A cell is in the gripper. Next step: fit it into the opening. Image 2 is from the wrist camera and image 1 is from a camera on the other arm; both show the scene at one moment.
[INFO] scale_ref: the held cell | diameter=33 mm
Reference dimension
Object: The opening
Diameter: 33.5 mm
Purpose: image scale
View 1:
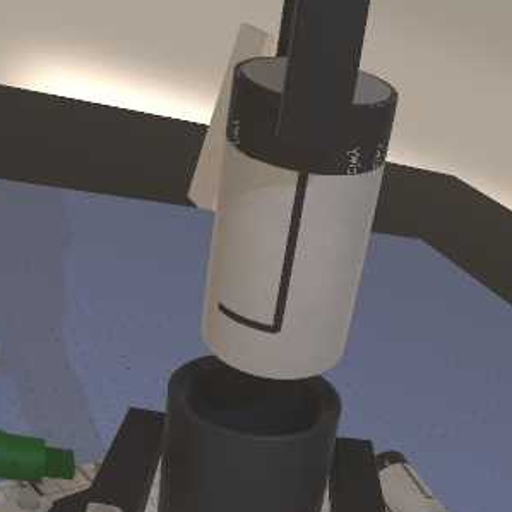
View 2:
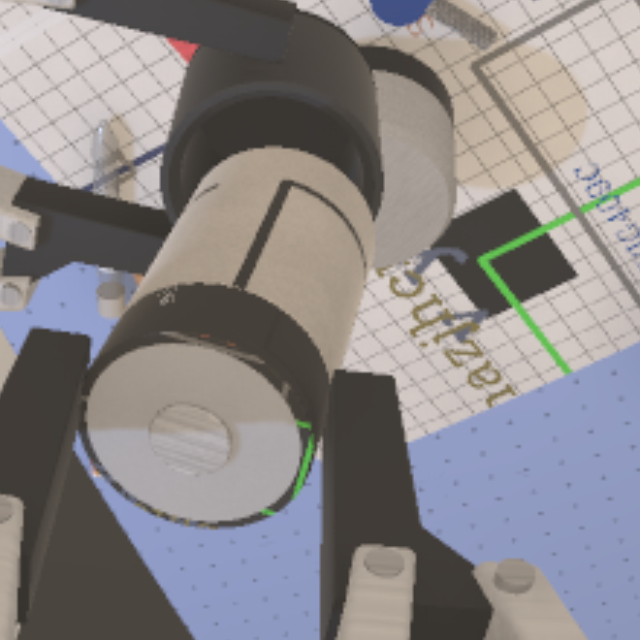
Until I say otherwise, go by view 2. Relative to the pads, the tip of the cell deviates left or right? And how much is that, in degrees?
10° right
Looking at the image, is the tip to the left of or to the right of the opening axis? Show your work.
Tip at [281, 233], opening at [271, 185]
Gap along the axis ≈ 13.3 mm
Pushed straight in, it lands at [283, 198]
Its miss has a component of 13.4 px right
Scale that way ≈ 5.52 px/mm
Offset = 13.4 / 5.52 = 2.4 mm
Final answer: Right
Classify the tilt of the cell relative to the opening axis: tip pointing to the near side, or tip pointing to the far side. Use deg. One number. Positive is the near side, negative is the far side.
0
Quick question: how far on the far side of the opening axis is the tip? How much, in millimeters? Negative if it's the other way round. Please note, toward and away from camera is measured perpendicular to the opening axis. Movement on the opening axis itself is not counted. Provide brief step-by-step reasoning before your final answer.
View 2: tip at [281, 233], opening at [271, 185]
View 1: tip at [272, 336], opening at [255, 391]
Let g be the gap along the axis, d the offset away from view 2's camera, and s the offset to the right in view 2
s ≈ 2.4 mm
In view 2 it looks 8.1 mm out along the axis: 0.45 g + 0.89 d - 0.01 s = 8.1
In view 1 it looks 13.0 mm out along the axis: 0.88 g + 0.07 d + 0.47 s = 13.0
Solving: g = 13.3 mm, d = 2.4 mm
Final answer: 2.4
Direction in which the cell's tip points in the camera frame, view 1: [-0.15, 0.91, 0.39]
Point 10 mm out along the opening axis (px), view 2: [269, 210]
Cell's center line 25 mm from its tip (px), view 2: [249, 305]
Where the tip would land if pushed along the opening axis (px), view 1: [265, 387]
